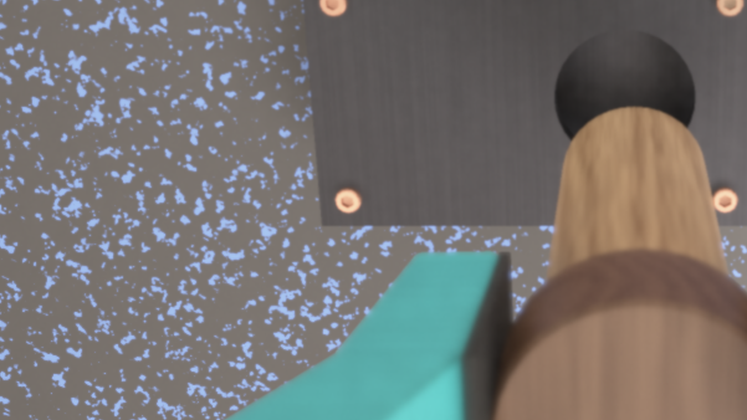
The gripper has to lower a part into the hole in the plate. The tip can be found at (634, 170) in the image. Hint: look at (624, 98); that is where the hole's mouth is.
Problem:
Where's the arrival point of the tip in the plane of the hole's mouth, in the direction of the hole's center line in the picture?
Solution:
(633, 118)

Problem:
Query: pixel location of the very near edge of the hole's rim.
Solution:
(624, 29)

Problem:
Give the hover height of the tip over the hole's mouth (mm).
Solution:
27

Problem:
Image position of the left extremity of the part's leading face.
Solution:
(576, 170)

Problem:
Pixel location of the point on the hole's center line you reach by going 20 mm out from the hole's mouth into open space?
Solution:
(624, 133)

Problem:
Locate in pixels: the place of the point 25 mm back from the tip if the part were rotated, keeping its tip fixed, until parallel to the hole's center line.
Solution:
(634, 235)

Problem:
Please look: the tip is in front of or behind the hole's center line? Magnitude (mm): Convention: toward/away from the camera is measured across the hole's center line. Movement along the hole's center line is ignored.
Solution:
4 mm behind

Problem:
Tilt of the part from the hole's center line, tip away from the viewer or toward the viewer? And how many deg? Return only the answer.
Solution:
0°

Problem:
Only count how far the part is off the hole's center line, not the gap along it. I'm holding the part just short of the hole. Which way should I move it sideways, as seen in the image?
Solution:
Left.

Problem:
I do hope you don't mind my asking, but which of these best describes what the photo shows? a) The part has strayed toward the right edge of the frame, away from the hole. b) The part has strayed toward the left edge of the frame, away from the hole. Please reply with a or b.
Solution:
a

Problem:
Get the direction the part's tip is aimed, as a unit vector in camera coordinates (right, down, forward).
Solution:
[-0.01, -0.27, 0.96]
